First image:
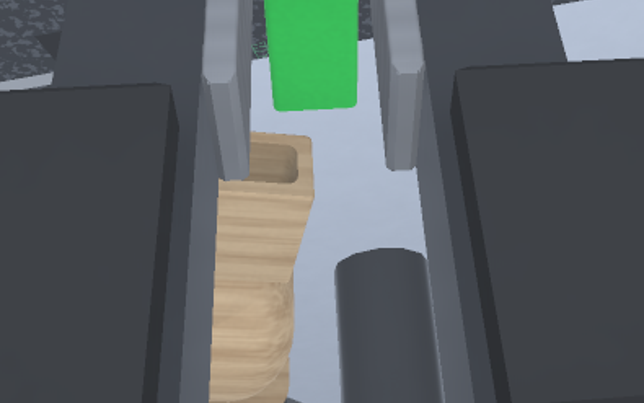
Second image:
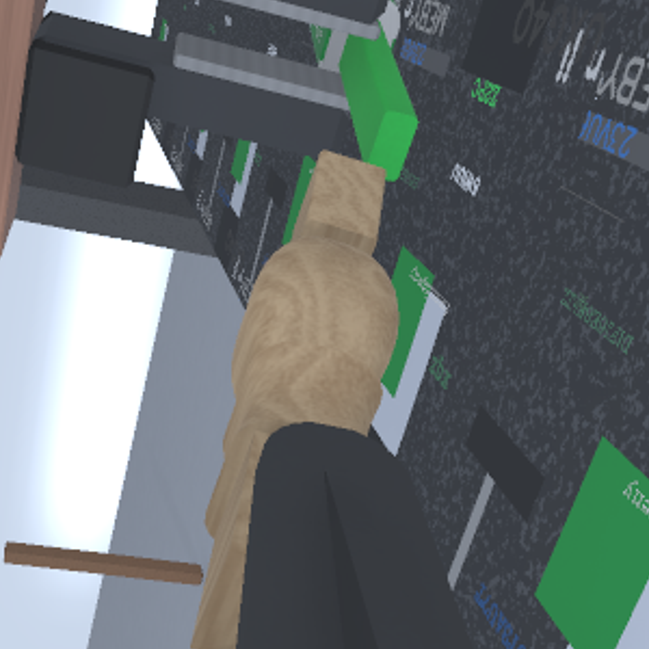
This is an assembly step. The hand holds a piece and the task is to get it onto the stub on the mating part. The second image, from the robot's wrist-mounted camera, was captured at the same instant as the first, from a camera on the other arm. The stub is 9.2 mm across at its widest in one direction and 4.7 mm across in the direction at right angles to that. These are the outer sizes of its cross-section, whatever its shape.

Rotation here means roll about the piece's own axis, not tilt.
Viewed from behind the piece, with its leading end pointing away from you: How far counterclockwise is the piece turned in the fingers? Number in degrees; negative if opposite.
-1
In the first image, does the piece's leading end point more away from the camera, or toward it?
toward
